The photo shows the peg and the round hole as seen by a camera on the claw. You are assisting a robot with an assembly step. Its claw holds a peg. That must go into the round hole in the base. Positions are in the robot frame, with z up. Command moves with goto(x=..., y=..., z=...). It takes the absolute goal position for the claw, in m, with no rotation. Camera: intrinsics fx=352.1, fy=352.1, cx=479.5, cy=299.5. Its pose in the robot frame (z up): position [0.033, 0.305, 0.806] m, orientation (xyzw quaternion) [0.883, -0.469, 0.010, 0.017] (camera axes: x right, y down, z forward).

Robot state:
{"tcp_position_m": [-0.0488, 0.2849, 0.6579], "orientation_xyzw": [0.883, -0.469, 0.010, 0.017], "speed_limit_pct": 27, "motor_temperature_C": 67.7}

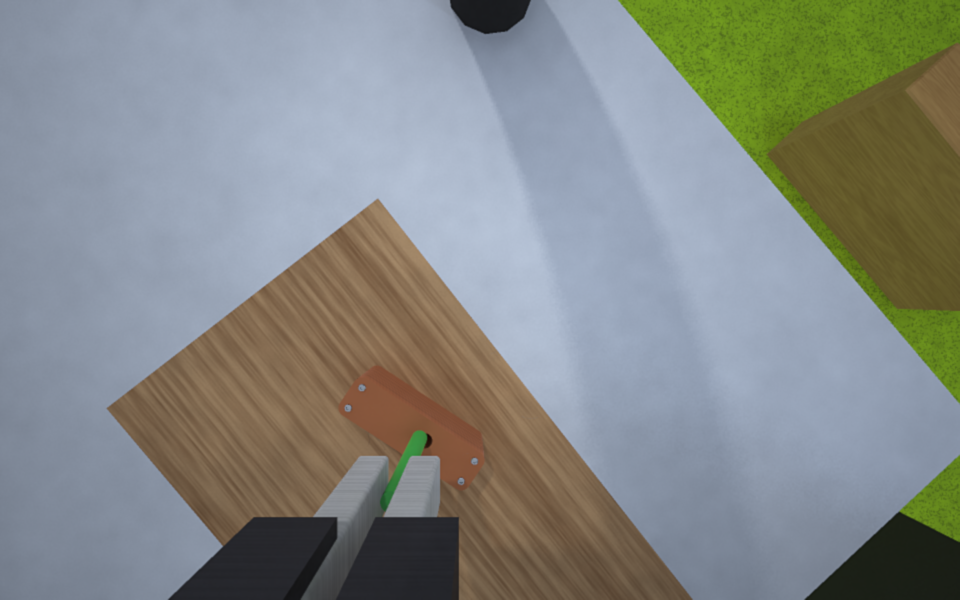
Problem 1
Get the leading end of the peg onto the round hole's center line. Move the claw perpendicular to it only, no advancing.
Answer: goto(x=-0.0490, y=0.2814, z=0.6579)
